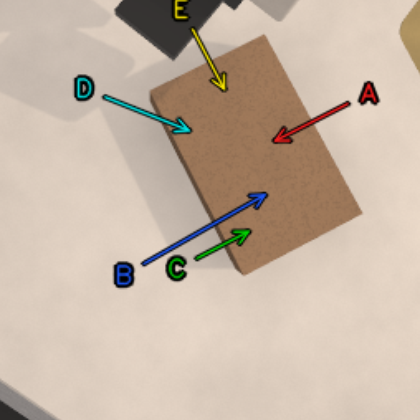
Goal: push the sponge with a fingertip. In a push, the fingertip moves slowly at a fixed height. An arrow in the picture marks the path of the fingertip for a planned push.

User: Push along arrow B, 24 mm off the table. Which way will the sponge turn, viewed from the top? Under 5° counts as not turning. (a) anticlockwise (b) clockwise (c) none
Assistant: a
